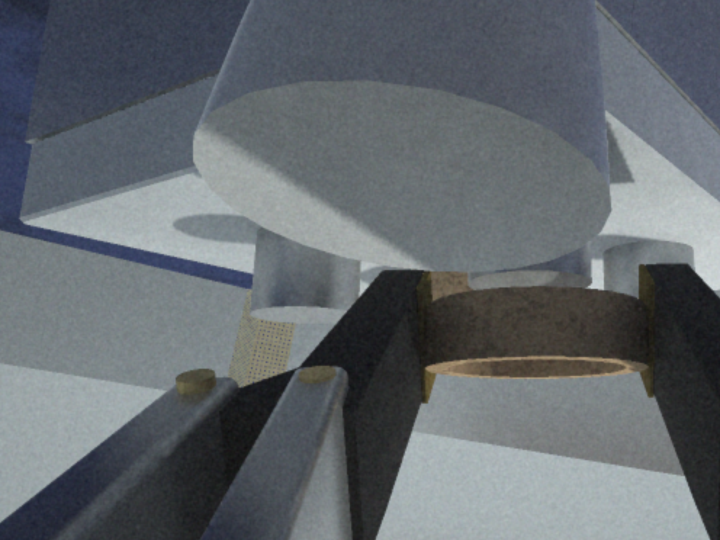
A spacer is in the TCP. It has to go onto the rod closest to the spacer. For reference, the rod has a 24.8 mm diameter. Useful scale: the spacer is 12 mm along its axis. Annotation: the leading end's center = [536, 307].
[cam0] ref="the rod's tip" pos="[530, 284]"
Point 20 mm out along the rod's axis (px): [531, 385]
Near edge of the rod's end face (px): [529, 270]
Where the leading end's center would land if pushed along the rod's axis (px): [536, 282]
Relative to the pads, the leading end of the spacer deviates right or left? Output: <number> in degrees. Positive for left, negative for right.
-1
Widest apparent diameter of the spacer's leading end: 218 px
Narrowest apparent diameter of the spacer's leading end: 38 px
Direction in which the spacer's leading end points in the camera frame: [-0.01, -0.96, 0.28]
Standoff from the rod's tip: 5 mm
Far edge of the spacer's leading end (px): [536, 324]
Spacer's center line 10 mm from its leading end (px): [537, 359]
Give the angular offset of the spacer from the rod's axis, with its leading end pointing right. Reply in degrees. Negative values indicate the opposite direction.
1
